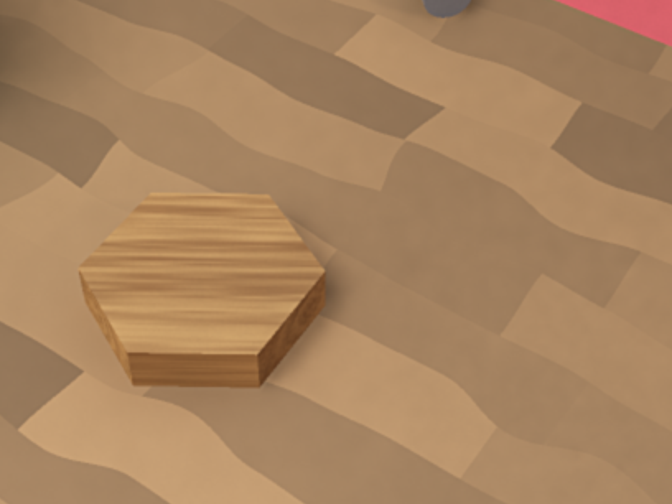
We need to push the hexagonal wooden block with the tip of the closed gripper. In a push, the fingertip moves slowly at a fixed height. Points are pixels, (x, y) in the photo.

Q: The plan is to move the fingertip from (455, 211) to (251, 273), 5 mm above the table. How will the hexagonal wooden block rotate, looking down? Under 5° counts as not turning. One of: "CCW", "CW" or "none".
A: none
